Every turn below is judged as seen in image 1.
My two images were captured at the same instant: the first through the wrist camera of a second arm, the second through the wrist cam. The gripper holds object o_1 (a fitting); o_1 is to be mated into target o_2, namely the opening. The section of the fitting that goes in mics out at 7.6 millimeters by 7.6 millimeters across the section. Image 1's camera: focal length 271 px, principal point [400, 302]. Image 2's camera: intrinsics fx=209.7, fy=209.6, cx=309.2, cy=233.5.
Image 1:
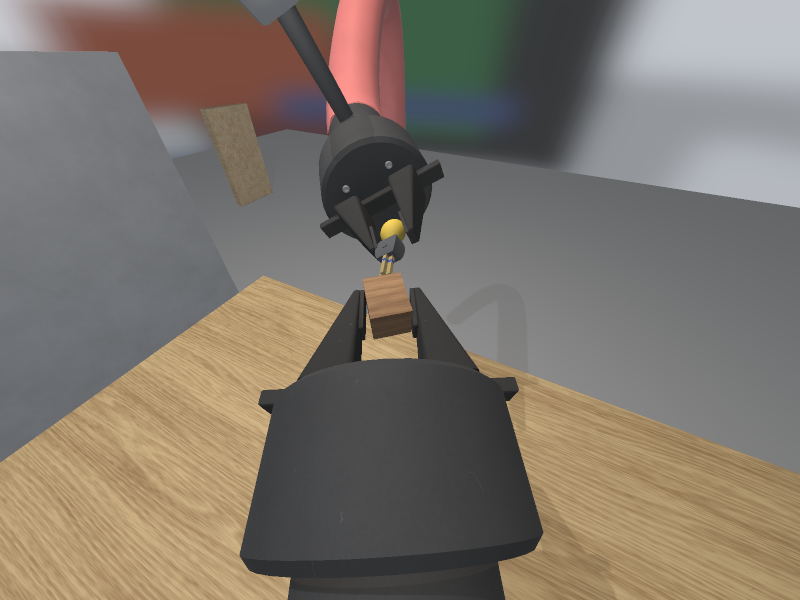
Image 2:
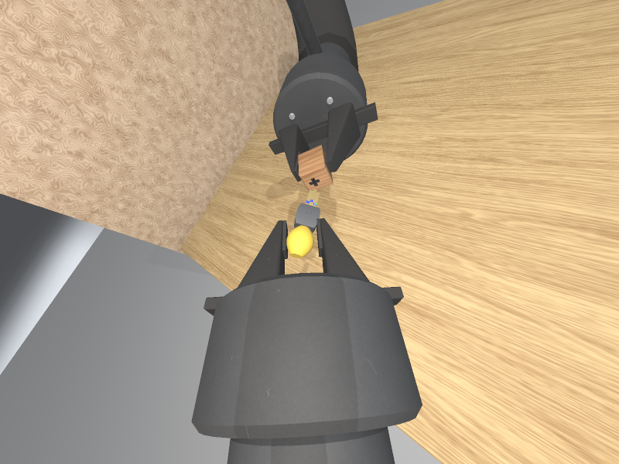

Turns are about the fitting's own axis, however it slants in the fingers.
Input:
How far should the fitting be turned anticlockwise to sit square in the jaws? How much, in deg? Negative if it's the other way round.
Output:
-10
